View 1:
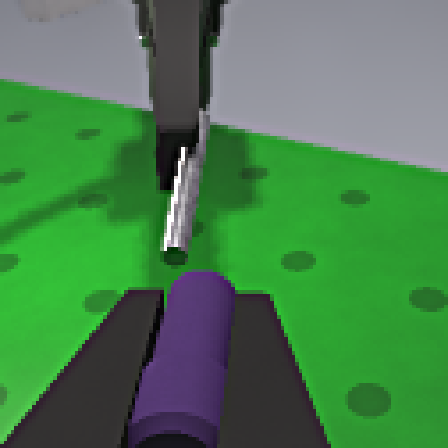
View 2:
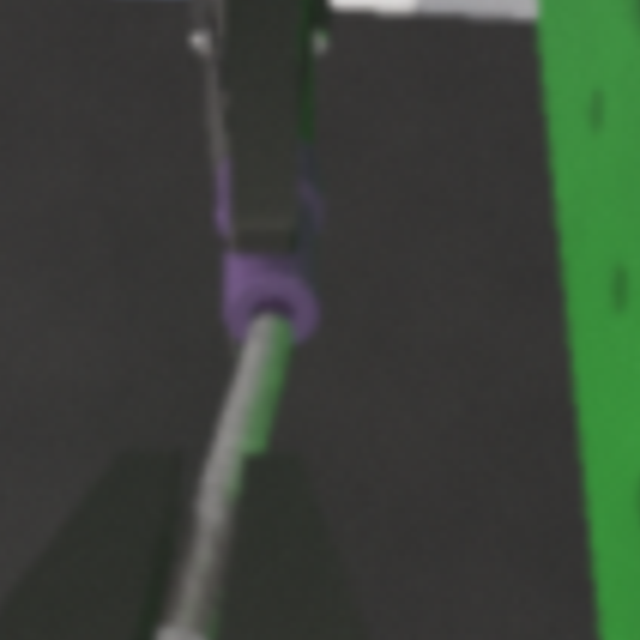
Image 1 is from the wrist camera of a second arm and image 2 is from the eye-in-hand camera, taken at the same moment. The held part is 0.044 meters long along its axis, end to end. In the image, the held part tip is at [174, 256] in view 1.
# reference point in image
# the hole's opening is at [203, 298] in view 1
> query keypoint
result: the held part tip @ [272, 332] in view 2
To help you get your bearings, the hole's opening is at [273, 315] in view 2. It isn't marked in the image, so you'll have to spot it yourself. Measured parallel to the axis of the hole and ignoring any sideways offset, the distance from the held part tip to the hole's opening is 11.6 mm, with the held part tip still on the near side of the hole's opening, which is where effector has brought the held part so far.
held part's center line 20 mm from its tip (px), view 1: [187, 186]
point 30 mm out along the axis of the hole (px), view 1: [219, 208]
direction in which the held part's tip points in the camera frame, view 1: [-0.01, 0.51, -0.86]
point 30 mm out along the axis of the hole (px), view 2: [276, 490]
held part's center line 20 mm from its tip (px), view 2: [237, 453]
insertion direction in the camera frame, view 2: [-0.07, -0.47, 0.88]
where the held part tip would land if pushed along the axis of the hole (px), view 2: [271, 273]
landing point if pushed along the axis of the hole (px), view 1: [164, 295]

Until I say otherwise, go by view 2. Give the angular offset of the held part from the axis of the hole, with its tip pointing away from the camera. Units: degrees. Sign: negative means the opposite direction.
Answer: +0.6

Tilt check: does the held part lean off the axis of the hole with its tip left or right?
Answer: right

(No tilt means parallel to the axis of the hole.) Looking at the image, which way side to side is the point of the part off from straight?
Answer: Right

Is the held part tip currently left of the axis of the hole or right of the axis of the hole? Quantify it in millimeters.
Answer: 0.1 mm left

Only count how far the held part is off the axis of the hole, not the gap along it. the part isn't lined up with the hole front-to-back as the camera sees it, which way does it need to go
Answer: back, away from the camera
